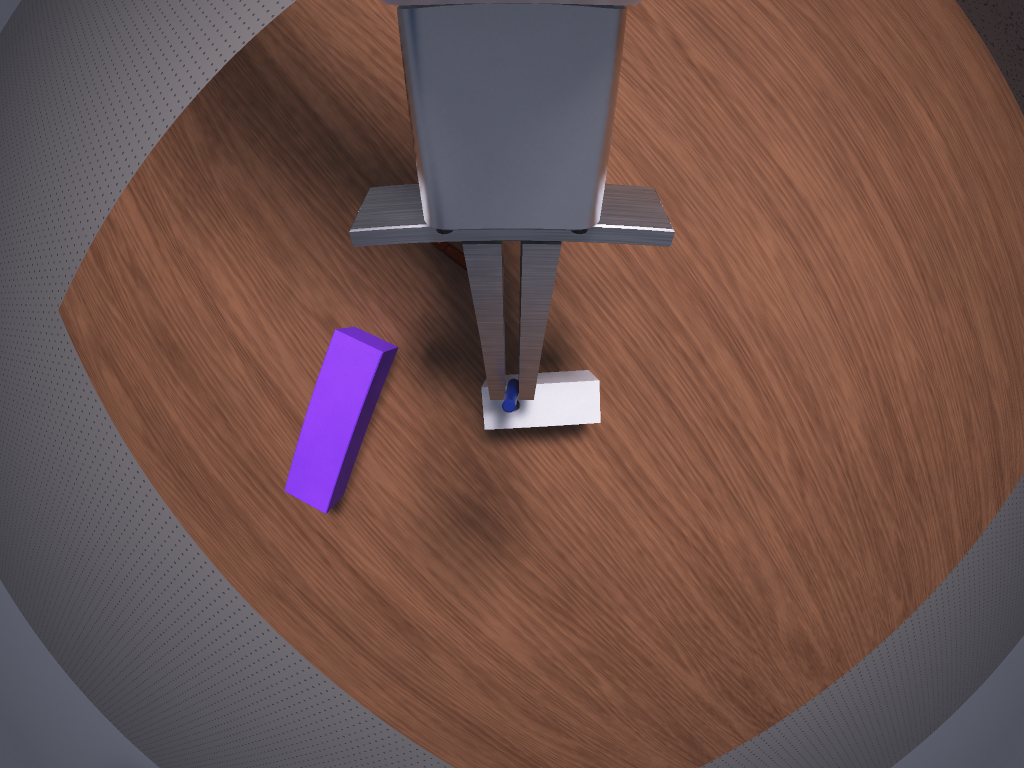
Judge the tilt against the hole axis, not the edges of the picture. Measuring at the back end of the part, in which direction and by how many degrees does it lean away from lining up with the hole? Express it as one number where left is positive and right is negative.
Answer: +2.1°
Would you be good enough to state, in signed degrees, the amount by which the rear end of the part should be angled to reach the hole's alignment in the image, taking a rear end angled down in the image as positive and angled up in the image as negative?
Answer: -5.7°
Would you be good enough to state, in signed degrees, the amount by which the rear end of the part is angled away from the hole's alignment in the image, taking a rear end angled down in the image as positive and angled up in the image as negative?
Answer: +5.7°
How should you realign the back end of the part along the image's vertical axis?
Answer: Tilt it up
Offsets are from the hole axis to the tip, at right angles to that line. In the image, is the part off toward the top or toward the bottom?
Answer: Top
